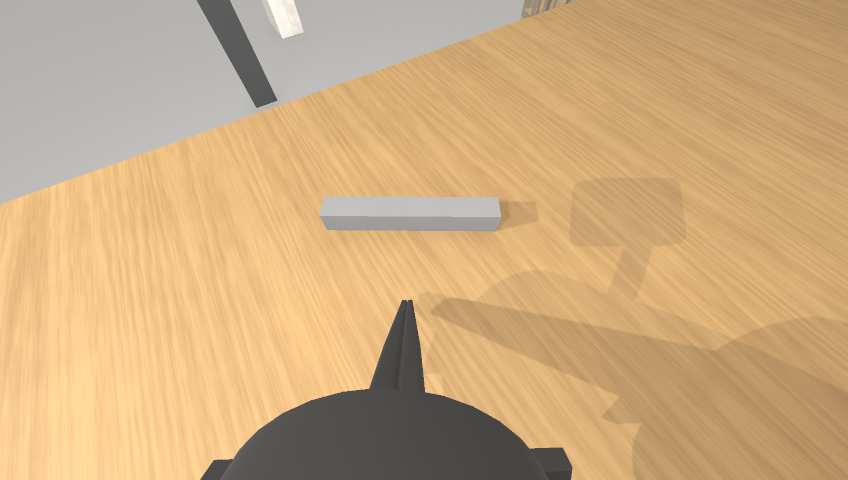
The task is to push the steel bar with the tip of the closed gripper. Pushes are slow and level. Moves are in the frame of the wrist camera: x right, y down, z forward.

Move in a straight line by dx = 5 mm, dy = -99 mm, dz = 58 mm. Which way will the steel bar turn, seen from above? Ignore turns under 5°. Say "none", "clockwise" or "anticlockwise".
anticlockwise

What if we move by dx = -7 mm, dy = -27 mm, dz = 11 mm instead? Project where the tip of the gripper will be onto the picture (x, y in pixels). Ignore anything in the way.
[398, 259]

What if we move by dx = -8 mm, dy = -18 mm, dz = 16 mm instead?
[397, 272]
